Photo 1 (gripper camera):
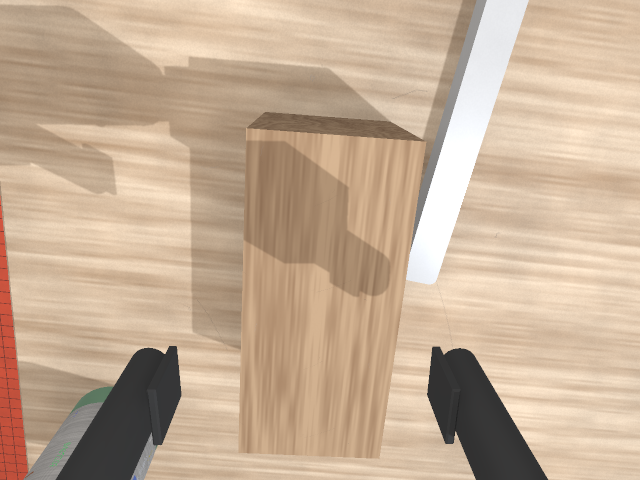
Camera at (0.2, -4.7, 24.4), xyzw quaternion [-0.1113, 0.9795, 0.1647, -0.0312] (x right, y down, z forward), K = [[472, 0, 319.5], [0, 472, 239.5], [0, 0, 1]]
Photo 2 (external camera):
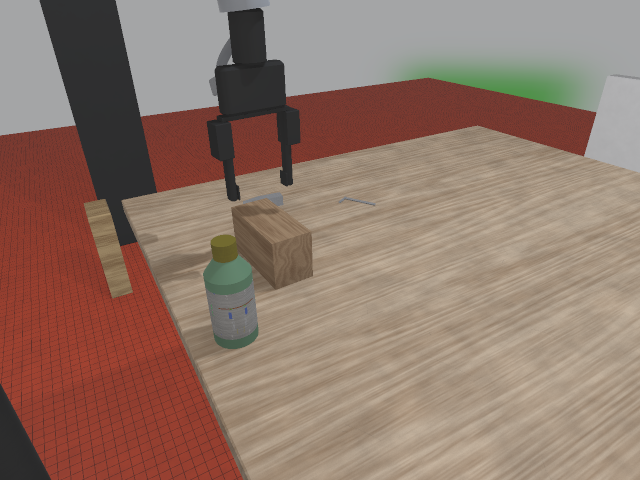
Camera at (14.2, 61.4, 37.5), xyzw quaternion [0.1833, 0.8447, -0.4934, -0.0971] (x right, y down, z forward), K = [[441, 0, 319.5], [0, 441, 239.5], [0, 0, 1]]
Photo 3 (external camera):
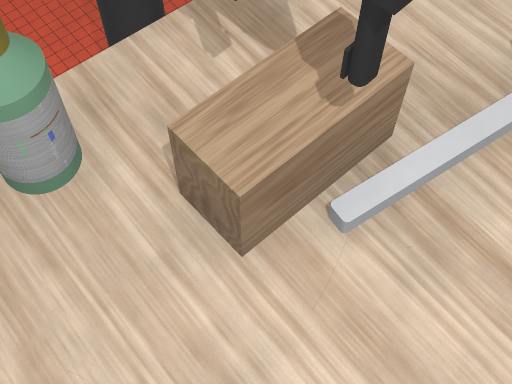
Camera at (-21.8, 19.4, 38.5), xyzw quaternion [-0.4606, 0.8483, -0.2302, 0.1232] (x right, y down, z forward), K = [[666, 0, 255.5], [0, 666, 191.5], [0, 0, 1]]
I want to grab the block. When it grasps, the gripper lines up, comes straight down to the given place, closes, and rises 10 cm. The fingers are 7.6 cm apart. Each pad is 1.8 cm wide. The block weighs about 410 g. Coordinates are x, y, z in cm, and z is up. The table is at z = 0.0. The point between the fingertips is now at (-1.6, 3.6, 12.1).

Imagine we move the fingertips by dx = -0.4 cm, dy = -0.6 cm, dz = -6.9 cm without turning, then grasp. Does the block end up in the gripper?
Yes

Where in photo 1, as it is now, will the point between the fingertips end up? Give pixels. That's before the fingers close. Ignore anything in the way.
(318, 268)

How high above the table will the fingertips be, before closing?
5.2 cm
